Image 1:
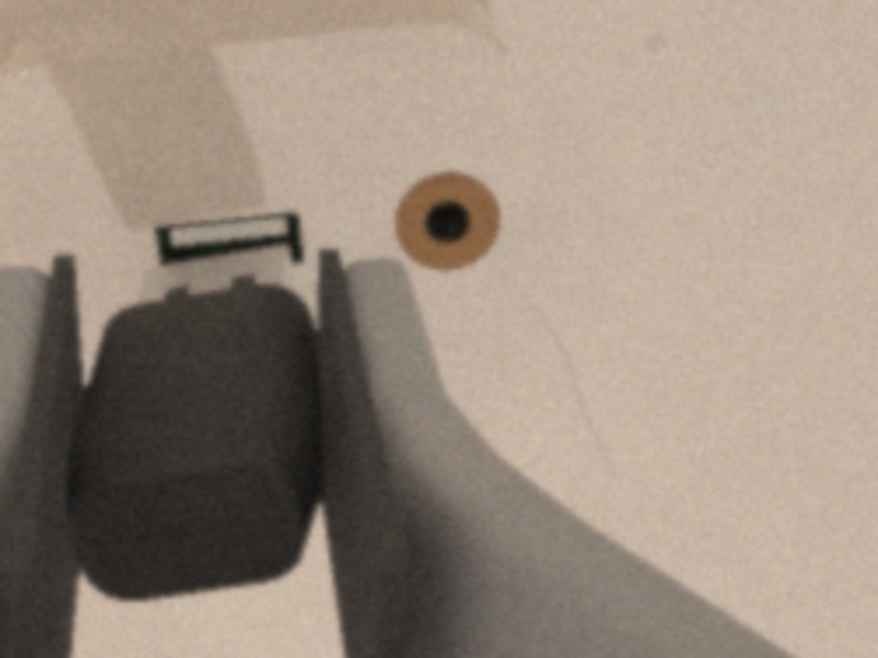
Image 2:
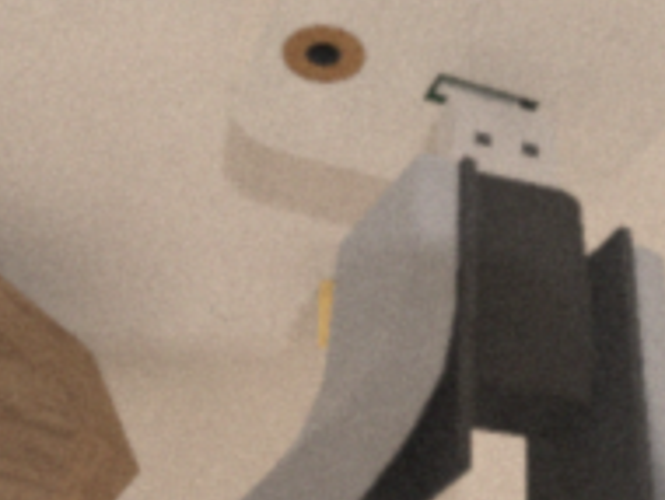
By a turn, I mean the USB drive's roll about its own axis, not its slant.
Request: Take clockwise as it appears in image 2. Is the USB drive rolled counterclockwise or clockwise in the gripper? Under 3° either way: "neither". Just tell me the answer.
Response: Counterclockwise
